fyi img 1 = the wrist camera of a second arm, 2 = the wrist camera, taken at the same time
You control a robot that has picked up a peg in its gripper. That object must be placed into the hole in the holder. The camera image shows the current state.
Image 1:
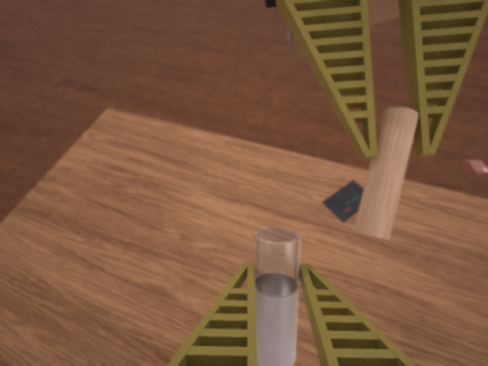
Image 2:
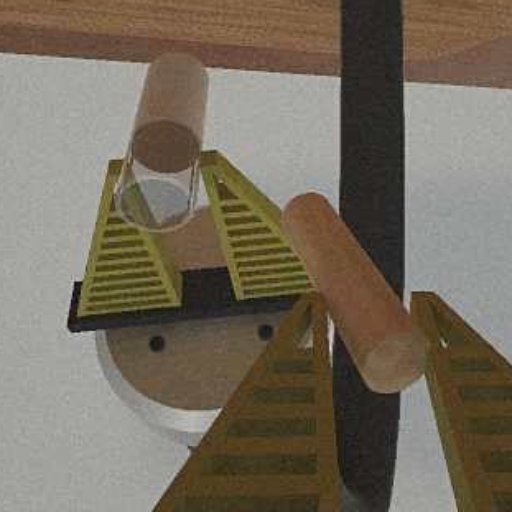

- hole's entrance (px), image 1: x=277, y=234
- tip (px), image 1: x=370, y=235
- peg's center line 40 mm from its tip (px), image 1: x=396, y=129
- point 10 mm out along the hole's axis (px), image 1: x=278, y=208
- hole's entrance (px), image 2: x=155, y=205
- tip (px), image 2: x=306, y=216
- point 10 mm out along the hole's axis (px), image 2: x=149, y=239
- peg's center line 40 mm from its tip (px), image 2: x=381, y=336
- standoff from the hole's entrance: 0.22 cm
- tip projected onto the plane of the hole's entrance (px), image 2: x=305, y=209
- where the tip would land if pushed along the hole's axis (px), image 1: x=370, y=241
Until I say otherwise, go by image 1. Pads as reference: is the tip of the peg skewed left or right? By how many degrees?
left, 17.3 deg
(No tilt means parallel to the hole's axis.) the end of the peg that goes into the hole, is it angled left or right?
left
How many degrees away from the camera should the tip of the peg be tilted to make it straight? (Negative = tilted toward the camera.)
16.8°
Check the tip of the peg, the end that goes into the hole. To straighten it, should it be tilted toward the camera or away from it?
Away from it
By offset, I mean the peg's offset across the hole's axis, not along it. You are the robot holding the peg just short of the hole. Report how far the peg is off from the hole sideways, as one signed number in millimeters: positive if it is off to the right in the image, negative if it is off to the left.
+33.1 mm
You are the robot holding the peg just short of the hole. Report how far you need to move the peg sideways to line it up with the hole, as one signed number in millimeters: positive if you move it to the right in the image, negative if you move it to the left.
-33.1 mm
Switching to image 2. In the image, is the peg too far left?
No
